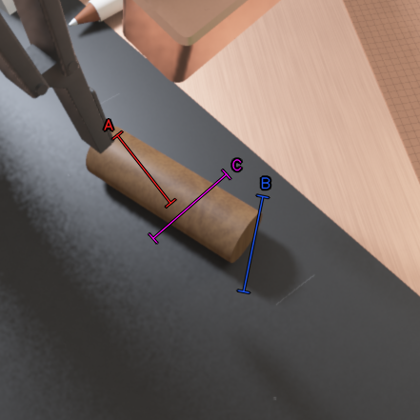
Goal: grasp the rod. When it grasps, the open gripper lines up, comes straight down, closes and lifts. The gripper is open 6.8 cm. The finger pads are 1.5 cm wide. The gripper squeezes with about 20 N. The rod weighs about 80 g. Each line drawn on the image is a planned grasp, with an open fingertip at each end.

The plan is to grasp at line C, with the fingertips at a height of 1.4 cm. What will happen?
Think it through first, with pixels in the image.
Open fingertips: (153, 238) and (226, 174)
Way in: clear.
The fingers overlap it by 2.4 cm from their tips.
Width at the pads: 4.0 cm
Once gripped, the pads press on it about 10° from head-on.
Weight: about 80 g
Center of mass: (172, 192), 1.4 cm horizontally from the middle of where it's gripped
The pads can hold that.
Answer: It's held firmly, and lifts cleanly.
